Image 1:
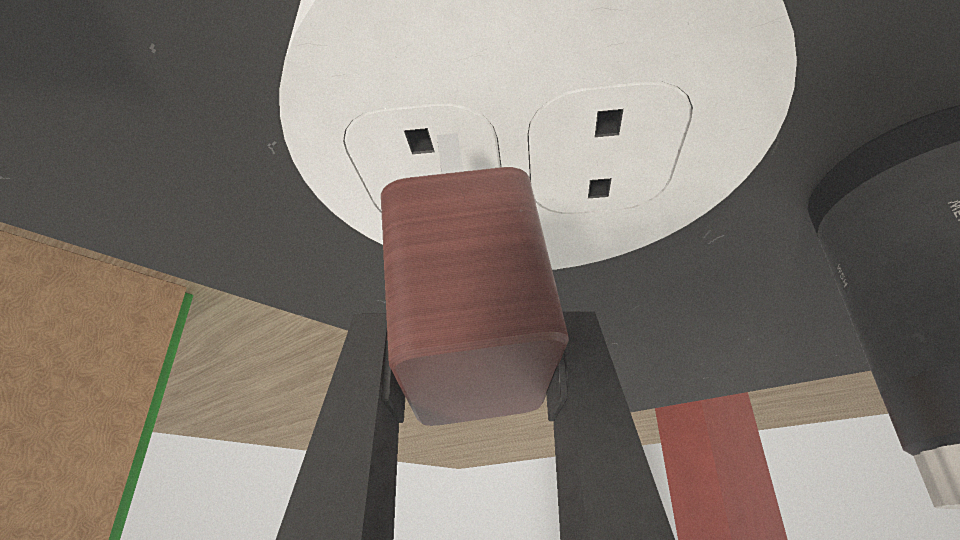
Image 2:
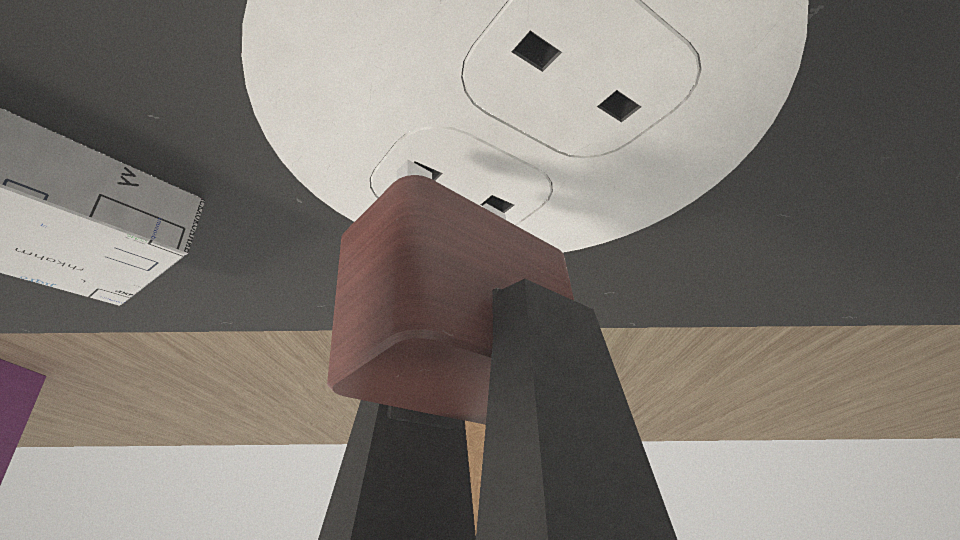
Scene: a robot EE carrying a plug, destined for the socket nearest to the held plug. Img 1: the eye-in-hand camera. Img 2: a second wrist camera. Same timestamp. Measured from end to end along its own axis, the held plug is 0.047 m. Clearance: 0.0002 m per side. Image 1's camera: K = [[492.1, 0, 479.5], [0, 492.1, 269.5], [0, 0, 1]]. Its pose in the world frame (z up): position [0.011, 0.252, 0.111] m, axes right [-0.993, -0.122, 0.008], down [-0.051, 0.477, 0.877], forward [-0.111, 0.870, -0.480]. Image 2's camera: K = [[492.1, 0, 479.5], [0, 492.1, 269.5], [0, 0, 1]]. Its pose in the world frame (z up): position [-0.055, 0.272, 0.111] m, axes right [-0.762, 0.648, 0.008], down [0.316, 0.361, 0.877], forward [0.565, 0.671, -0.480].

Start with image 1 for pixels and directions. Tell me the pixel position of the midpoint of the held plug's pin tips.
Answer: [451, 180]
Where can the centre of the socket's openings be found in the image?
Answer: [430, 174]
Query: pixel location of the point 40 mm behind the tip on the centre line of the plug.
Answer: [475, 353]
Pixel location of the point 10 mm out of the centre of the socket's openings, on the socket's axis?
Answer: [428, 208]
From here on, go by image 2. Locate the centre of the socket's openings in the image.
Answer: [462, 189]
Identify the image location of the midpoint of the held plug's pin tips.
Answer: [454, 192]
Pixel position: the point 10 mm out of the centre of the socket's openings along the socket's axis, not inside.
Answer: [461, 223]
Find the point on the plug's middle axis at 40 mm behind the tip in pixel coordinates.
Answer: [466, 354]
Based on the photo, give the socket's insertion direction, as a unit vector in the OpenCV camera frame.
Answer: [-0.01, -0.88, 0.48]
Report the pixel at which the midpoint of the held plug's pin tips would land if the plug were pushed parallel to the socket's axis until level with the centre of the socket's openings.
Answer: [454, 166]
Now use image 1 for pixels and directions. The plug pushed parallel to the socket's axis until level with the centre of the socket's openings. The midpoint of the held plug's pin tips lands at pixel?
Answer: [451, 153]
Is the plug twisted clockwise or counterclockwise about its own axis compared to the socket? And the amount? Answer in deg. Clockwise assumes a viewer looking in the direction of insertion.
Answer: Clockwise, 7°
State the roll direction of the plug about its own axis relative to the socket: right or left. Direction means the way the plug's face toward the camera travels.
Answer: Right
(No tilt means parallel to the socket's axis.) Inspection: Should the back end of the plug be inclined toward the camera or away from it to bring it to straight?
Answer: The back end should be inclined 2° away from the camera.
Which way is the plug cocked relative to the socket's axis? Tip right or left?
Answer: Left
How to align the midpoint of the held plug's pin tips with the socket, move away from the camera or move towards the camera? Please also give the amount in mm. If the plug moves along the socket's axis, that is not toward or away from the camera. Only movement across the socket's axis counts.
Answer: Away, 7.5 mm
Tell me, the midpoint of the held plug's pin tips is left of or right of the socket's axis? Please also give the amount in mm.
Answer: Right, 4.8 mm
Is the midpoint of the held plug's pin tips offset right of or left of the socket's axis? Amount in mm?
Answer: Right, 4.8 mm
